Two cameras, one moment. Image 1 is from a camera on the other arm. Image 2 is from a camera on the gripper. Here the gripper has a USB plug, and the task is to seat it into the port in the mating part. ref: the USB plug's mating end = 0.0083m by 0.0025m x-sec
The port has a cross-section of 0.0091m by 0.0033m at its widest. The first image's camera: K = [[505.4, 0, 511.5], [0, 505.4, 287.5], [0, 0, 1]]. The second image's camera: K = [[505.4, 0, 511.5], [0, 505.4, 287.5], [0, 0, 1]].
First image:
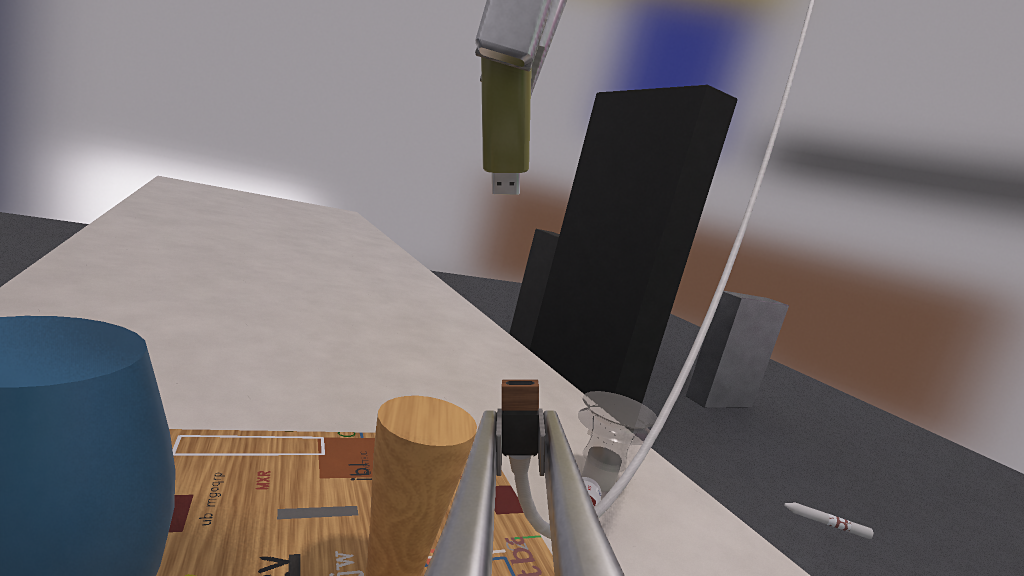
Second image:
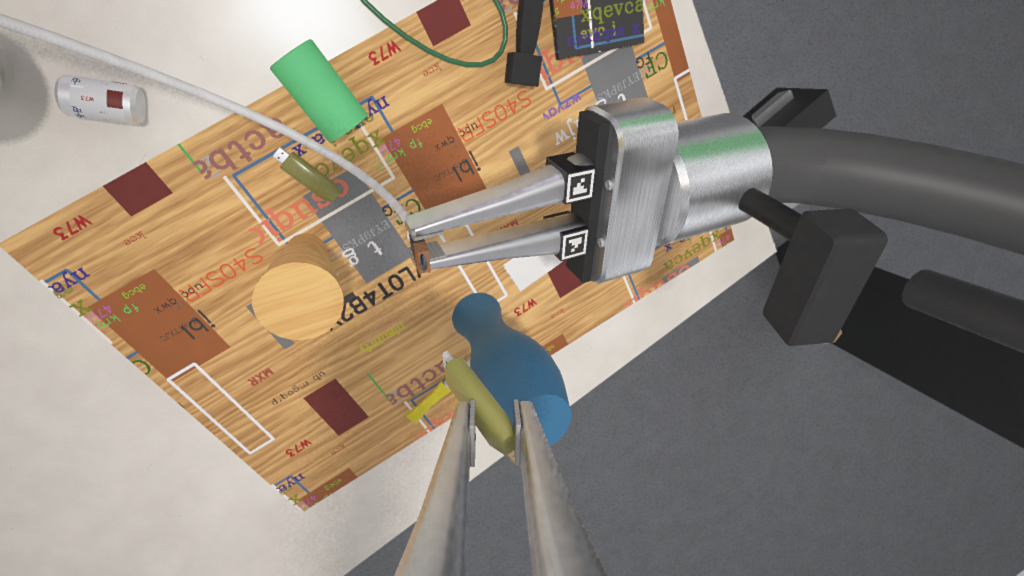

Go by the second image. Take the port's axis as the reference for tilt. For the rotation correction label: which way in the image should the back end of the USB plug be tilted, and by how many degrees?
Left, 14°
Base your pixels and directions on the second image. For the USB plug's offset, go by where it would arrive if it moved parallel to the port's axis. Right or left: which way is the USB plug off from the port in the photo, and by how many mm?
Left, 3 mm
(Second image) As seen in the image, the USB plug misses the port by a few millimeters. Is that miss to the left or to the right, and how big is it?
To the left, 3 mm
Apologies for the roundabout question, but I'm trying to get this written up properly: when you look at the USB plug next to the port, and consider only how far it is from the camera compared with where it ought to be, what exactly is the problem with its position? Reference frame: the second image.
It's too far from the camera
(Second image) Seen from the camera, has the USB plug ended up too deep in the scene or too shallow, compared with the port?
Too deep
